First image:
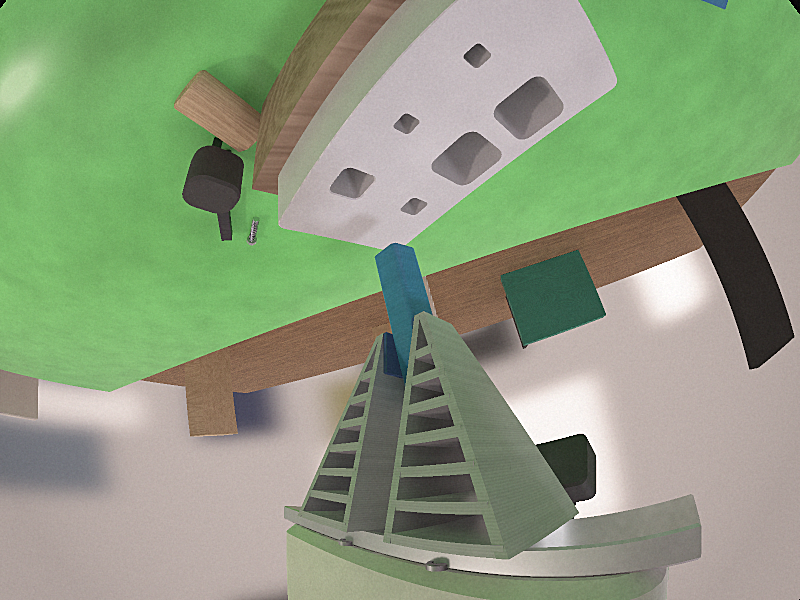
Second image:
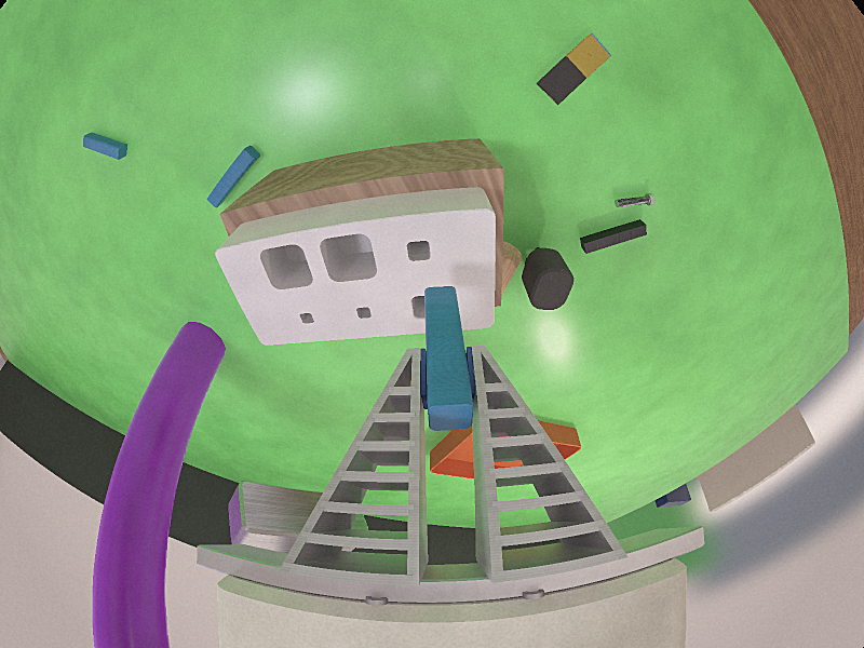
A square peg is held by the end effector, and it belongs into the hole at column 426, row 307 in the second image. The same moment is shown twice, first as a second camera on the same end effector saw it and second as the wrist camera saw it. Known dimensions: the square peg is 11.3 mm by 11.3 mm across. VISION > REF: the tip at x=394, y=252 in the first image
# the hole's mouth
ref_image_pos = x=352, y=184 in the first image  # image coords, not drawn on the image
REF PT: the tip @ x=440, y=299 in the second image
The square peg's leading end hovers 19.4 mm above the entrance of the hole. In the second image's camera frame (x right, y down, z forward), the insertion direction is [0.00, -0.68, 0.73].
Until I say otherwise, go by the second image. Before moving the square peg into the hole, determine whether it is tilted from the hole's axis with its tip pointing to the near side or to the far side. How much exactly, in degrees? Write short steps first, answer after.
Tip at x=440, y=299
50 mm back along its center line: x=450, y=413
If it were straight, that would be at x=445, y=417
The difference has a component of 3.6 px to the near side
At about 2.07 px/mm, that's 3.6 / 2.07 = 1.7 mm
Its tail end leans asin(1.7 / 50) = 2° that way, so its tip points to the far side
So: Far side, 2°
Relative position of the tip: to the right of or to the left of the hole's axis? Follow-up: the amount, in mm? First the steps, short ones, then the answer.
Tip at x=440, y=299, hole at x=426, y=307
Gap along the axis ≈ 19.4 mm
Pushed straight in, it lands at x=439, y=270
Its miss has a component of 13.1 px right
Scale that way ≈ 2.34 px/mm
Offset = 13.1 / 2.34 = 5.6 mm
So: Right, 5.6 mm
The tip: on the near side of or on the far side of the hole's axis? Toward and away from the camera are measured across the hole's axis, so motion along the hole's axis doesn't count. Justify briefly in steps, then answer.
The second image: tip at x=440, y=299, hole at x=426, y=307
The first image: tip at x=394, y=252, hole at x=352, y=184
Let g be the gap along the axis, d the offset away from the second image's camera, and s the offset to the right in the second image
s ≈ 5.6 mm
In the second image it looks -3.1 mm out along the axis: 0.63 g + 0.78 d - 0.02 s = -3.1
In the first image it looks 26.3 mm out along the axis: 0.72 g - 0.49 d + 0.49 s = 26.3
Solving: g = 19.4 mm, d = -19.5 mm
So: Near side
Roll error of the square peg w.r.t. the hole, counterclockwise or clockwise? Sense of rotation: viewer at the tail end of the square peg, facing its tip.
Clockwise
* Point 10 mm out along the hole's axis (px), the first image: x=356, y=206
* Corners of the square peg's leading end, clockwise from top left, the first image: x=372, y=257, x=393, y=241, x=416, y=247, x=395, y=262
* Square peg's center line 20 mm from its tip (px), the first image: x=407, y=304
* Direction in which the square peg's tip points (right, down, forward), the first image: [-0.23, -0.92, 0.31]
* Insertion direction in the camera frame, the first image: [-0.22, -0.91, 0.35]
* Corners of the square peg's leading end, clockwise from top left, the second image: x=424, y=287, x=455, y=285, x=455, y=310, x=425, y=312
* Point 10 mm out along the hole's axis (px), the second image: x=426, y=322
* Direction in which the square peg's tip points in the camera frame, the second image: [-0.03, -0.66, 0.75]
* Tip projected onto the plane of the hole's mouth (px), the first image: x=383, y=210
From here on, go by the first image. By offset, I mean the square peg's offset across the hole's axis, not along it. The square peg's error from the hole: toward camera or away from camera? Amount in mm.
Away from camera, 18.2 mm.
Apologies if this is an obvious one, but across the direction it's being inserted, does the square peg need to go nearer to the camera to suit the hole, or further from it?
nearer
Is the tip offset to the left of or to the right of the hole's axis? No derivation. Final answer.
Right
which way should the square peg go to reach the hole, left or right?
left
